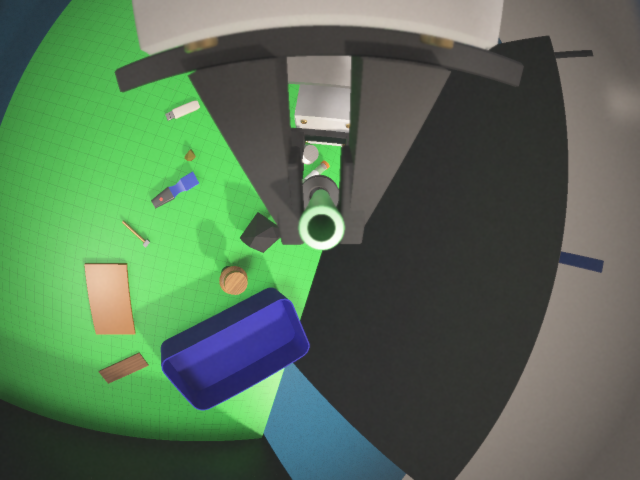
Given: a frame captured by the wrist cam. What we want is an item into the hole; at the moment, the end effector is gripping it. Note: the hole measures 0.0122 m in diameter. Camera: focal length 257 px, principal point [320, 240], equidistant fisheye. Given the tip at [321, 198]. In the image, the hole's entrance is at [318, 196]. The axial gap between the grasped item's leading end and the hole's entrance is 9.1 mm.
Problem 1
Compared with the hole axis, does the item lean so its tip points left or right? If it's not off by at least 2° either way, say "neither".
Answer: neither

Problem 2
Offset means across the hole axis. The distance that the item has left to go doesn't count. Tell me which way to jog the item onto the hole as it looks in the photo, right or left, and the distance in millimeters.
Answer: Left, 1.6 millimeters

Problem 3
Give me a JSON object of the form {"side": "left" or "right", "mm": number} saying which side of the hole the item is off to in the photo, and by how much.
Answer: {"side": "right", "mm": 1.6}

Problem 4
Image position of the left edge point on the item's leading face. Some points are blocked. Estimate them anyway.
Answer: [312, 198]

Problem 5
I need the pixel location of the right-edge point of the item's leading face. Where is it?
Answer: [329, 198]

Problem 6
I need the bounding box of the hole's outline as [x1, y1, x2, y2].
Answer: [309, 187, 328, 206]

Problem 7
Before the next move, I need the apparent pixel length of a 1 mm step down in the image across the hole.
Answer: 1.6

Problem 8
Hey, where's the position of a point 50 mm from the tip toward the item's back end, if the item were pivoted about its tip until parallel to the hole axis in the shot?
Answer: [319, 208]
